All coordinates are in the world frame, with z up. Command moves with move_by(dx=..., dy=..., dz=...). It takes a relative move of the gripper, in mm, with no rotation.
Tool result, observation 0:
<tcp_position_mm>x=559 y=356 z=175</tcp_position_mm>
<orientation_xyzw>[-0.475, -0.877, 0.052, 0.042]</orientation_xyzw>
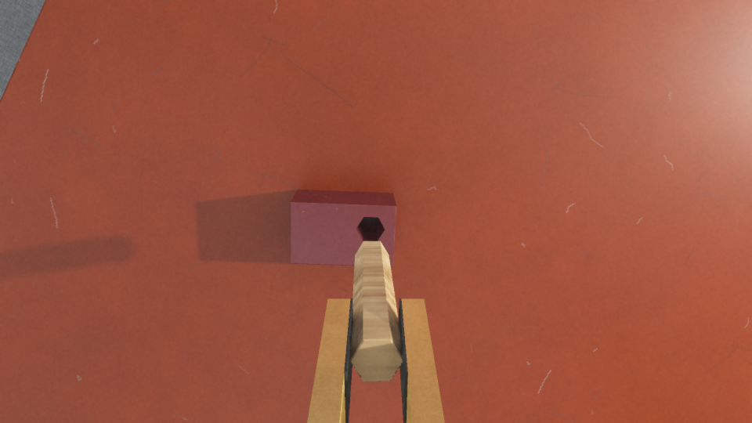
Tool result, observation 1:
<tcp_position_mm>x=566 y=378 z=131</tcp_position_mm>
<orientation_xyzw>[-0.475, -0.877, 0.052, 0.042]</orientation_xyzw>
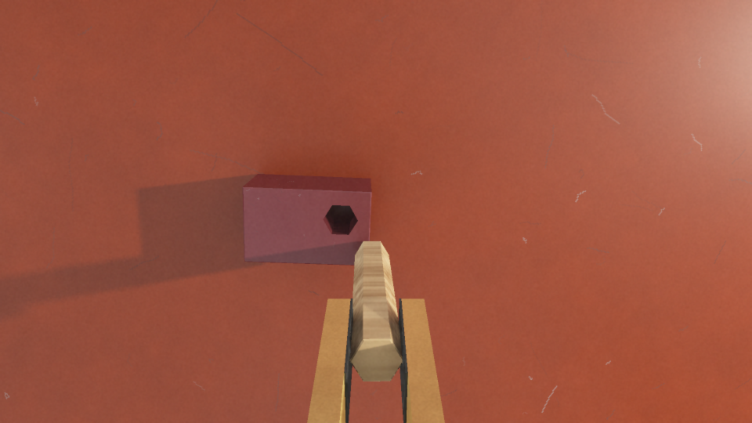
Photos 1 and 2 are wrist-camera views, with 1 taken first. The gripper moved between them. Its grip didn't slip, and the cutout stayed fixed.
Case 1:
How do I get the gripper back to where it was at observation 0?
move_by(dx=-7, dy=-22, dz=44)
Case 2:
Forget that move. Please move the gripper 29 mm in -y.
move_by(dx=0, dy=-29, dz=0)
